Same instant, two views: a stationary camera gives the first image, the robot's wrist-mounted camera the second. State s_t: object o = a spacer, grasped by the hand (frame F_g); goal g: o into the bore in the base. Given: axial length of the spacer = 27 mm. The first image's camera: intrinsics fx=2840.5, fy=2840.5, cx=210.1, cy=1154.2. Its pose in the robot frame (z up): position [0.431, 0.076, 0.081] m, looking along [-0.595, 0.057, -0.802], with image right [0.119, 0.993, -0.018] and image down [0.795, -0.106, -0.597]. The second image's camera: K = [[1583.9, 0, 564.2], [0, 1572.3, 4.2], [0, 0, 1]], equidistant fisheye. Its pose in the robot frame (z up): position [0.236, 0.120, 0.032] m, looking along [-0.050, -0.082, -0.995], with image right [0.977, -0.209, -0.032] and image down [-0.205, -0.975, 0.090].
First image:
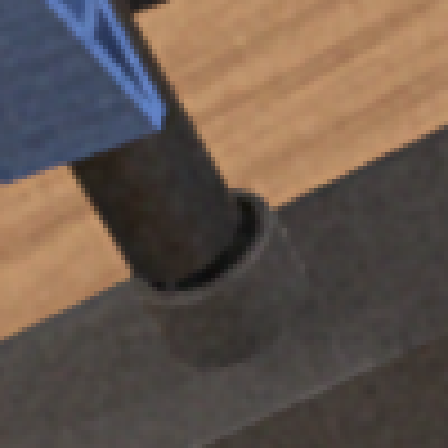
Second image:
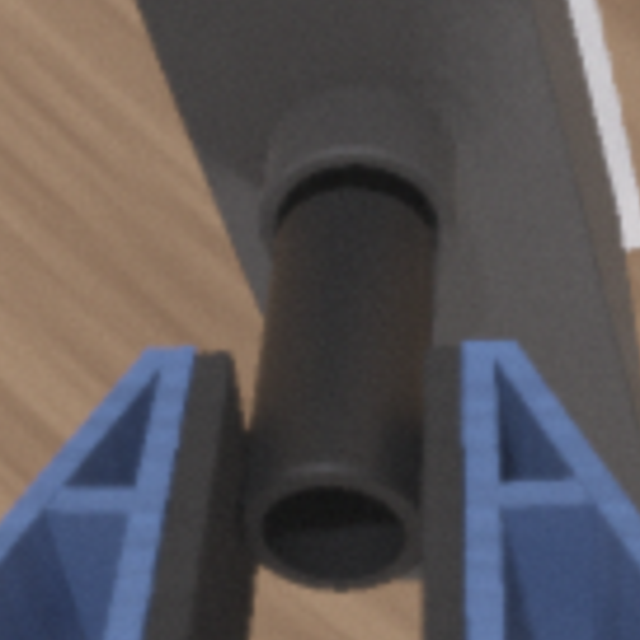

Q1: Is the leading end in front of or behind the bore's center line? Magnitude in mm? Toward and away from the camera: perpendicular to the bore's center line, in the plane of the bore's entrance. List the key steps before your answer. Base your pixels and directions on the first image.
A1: The first image: leading end at (183, 236), bore at (199, 243)
The second image: leading end at (355, 253), bore at (357, 231)
Let g be the gap along the axis, d the offset away from the first image's camera, and s the offset to the right in the first image
s ≈ -0.9 mm
In the first image it looks 1.3 mm out along the axis: 0.83 g + 0.56 d = 1.3
In the second image it looks 0.0 mm across the axis (right is positive): -0.85 d - 0.52 s = 0.0
Solving: g = 1.2 mm, d = 0.6 mm
So: 0.6 mm behind

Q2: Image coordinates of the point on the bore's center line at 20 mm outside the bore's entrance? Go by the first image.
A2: (98, 69)

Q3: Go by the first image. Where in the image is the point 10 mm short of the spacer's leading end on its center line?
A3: (134, 151)

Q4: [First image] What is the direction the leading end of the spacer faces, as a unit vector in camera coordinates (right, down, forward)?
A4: [0.43, 0.50, 0.75]

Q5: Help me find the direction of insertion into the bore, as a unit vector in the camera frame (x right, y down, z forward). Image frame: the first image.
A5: [0.43, 0.50, 0.75]

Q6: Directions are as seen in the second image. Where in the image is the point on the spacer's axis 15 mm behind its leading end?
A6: (343, 397)

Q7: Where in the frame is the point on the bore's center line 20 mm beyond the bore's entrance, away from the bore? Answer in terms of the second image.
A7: (341, 428)

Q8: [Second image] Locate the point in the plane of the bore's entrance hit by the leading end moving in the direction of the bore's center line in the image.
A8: (355, 243)

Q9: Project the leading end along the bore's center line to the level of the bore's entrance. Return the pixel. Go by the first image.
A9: (189, 245)

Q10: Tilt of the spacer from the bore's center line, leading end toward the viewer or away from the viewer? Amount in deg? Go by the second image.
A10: 0°
